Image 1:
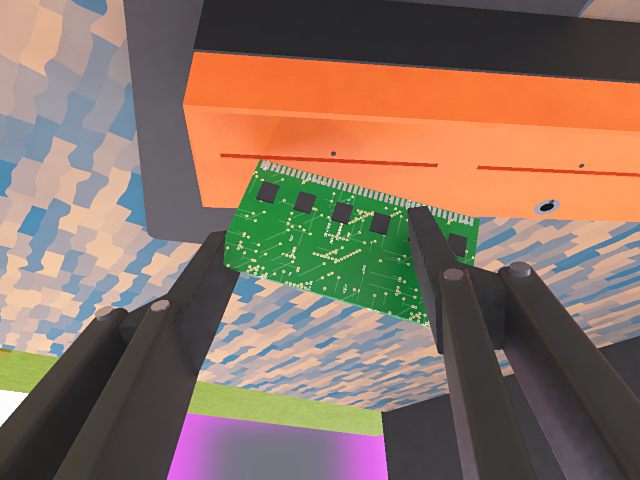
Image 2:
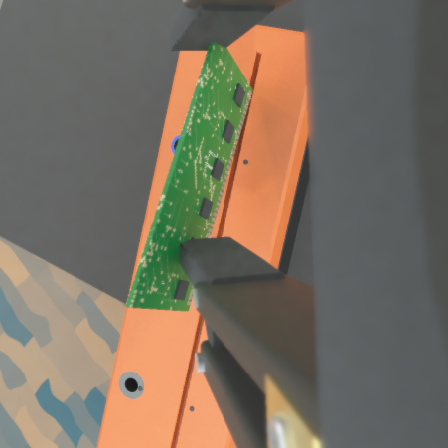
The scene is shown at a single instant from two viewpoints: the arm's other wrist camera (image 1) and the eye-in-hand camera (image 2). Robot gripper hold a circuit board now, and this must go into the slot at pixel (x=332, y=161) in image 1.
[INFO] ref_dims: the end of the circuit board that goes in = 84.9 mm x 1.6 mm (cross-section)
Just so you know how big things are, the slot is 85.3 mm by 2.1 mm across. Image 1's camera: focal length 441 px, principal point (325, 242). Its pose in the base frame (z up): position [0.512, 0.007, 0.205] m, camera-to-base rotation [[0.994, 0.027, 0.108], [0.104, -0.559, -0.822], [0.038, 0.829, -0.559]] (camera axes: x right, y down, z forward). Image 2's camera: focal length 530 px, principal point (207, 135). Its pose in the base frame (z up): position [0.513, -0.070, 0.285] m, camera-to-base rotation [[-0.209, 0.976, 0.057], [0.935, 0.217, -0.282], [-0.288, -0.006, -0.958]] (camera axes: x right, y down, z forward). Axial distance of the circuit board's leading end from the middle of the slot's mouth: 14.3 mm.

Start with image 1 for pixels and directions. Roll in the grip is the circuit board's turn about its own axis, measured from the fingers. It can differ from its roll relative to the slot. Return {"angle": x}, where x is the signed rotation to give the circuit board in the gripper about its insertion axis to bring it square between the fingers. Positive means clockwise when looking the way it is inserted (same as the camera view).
{"angle": -13}

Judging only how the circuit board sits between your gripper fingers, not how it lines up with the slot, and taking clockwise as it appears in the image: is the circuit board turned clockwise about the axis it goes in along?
Yes

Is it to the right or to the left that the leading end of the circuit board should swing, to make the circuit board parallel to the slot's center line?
Left

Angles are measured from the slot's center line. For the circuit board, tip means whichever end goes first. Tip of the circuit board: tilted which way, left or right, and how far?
18° to the right

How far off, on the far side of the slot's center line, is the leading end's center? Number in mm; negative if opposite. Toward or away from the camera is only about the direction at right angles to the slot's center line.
+2.2

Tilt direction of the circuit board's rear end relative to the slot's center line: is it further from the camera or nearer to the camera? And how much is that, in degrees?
3° further

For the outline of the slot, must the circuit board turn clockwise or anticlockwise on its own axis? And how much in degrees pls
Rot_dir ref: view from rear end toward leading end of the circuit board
1° clockwise

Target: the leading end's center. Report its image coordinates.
(367, 189)

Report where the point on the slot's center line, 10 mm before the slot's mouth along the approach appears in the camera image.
(333, 180)

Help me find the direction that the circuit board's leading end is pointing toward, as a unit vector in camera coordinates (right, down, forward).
[0.27, -0.84, 0.47]

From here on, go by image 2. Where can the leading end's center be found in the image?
(220, 195)

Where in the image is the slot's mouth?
(235, 159)

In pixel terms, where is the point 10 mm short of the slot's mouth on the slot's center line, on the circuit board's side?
(229, 160)

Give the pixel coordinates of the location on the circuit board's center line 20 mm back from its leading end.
(202, 181)

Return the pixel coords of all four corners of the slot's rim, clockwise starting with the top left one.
(255, 56), (260, 57), (216, 260), (211, 259)

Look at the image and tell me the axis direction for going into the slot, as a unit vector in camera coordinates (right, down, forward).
[0.29, 0.01, 0.96]

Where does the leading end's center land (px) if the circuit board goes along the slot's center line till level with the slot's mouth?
(230, 191)

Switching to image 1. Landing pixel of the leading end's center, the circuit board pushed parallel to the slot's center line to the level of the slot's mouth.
(364, 161)

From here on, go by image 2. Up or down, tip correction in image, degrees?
Up 18°

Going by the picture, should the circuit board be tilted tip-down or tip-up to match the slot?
tip-up

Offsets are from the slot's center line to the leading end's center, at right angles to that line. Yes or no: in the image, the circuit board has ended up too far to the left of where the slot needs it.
Yes

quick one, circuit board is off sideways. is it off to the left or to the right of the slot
to the left
